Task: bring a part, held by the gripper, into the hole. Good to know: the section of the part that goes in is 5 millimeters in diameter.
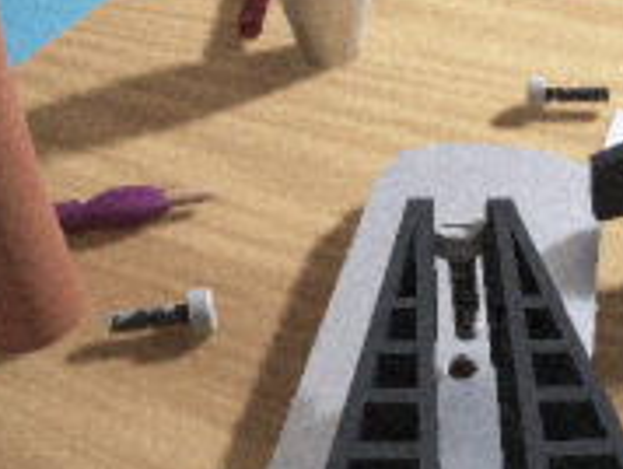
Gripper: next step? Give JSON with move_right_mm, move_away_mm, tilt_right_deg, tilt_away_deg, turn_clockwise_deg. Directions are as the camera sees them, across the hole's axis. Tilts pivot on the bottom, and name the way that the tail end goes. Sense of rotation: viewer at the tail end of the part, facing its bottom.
{"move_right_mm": -1.3, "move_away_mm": -3.0, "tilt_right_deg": 4, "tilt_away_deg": -14, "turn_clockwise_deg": 0}
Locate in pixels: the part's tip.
(468, 335)
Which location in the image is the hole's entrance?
(461, 366)
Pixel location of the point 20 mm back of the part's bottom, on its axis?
(459, 238)
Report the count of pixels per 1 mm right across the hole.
5.4
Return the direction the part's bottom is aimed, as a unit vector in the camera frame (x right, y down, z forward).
[0.11, 0.93, 0.34]
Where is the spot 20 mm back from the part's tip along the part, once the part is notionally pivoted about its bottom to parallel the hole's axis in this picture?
(468, 254)
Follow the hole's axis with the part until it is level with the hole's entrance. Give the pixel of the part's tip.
(468, 355)
